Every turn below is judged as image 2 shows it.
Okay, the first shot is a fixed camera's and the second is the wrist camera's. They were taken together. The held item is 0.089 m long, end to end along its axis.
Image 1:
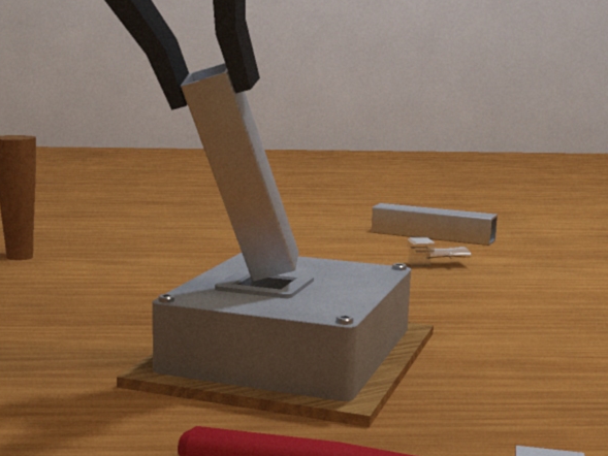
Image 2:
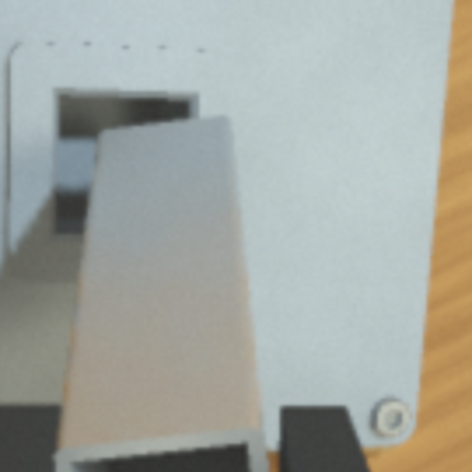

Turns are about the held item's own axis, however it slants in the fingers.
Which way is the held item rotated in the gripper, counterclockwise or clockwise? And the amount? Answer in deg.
8 degrees counterclockwise
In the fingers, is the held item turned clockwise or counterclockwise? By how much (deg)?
8 degrees counterclockwise
